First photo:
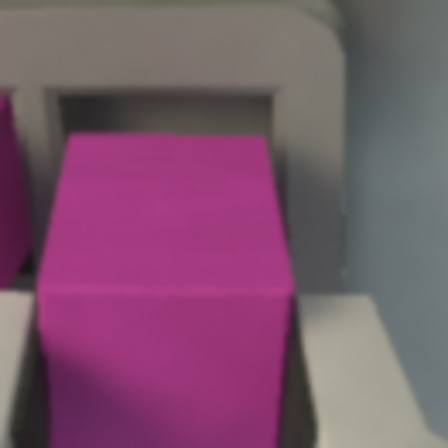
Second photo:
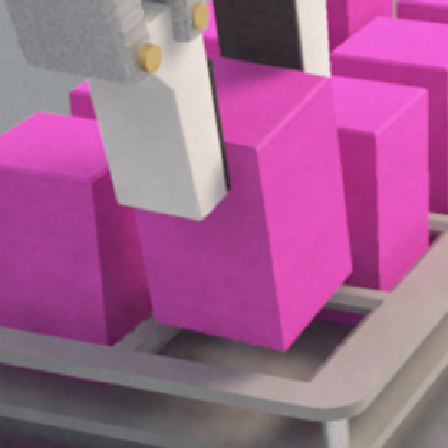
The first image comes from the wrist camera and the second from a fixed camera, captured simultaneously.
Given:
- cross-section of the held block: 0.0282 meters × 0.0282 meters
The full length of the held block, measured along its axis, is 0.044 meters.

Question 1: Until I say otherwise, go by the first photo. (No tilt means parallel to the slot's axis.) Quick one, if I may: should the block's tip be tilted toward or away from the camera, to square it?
Toward
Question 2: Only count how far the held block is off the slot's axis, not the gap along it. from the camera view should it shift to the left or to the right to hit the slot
to the left
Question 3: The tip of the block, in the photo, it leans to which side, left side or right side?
left
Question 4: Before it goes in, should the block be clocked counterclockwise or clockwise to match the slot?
counterclockwise
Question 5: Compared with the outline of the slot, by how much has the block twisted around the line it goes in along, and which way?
Clockwise, 4.1°.
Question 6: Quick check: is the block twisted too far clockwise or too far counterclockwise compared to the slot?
clockwise
